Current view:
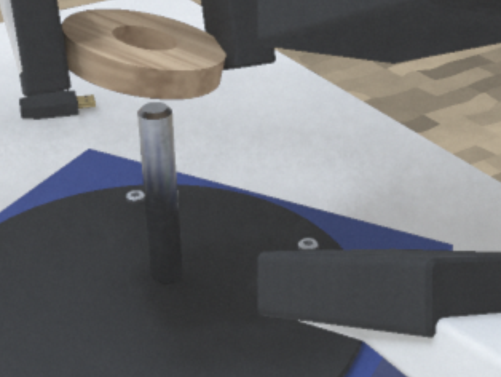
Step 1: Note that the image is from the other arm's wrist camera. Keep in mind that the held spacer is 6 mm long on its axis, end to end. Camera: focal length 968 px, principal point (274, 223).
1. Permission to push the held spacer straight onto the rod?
Not yet. Swing the held spacer's top 13 deg left and 2 deg toward the camera, pivoting on its lower end. Move the held spacer 2.1 mm right and 2.4 mm away from the camera. Then slide it straight on.
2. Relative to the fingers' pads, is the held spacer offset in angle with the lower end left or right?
left
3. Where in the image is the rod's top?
(154, 107)
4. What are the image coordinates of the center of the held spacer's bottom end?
(140, 66)
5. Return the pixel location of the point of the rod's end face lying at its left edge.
(141, 108)
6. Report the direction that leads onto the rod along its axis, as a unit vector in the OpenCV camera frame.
[0.00, 0.84, 0.54]
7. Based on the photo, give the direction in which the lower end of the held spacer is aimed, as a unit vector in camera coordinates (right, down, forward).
[-0.22, 0.86, 0.47]
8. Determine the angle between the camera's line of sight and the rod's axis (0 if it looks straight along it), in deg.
64
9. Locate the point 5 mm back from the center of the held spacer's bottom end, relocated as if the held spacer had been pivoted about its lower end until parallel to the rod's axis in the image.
(138, 42)
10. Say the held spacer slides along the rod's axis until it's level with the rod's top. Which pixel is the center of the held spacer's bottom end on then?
(144, 113)
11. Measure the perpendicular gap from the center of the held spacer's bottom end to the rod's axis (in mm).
3.2
